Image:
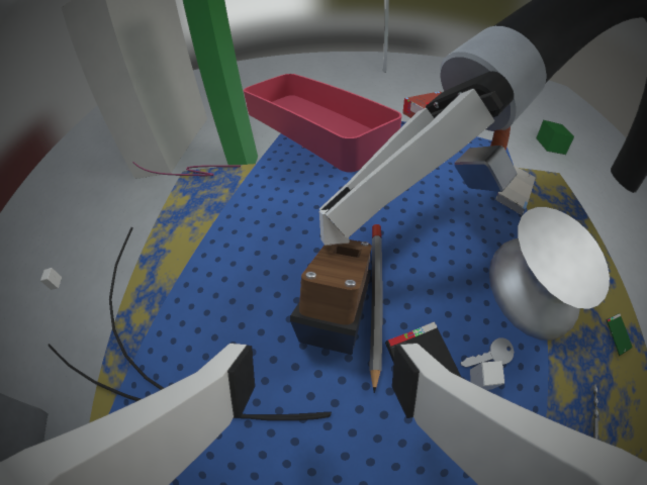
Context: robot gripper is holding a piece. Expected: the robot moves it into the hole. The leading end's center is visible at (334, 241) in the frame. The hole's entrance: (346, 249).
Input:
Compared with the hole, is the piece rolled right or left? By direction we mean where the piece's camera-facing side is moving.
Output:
Right
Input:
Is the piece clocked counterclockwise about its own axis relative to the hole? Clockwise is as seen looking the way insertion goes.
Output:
Yes
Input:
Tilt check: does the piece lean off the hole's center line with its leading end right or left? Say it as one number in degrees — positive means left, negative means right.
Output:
-9.7
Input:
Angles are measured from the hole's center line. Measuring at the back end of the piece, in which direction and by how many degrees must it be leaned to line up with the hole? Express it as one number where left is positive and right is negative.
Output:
-9.7°
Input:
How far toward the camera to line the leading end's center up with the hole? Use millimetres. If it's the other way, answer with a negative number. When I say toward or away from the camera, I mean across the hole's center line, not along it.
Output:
-7.7
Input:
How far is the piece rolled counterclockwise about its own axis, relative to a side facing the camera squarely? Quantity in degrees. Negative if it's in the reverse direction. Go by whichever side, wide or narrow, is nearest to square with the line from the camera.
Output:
9.7
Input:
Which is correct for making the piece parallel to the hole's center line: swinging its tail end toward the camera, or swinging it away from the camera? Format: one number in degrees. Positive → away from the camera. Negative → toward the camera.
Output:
-6.7
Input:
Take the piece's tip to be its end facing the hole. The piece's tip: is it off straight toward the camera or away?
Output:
Toward, by 6.7°.
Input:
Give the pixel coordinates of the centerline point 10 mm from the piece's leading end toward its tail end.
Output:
(333, 226)
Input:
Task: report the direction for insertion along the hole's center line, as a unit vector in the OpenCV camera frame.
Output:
[-0.09, 0.93, 0.36]
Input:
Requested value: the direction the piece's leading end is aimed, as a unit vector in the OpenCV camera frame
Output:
[0.06, 0.97, 0.23]
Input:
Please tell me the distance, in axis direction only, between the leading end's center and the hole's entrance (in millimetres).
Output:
7.7 mm
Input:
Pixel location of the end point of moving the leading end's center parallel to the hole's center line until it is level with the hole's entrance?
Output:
(333, 252)
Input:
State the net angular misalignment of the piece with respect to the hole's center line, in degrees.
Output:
11.8 degrees
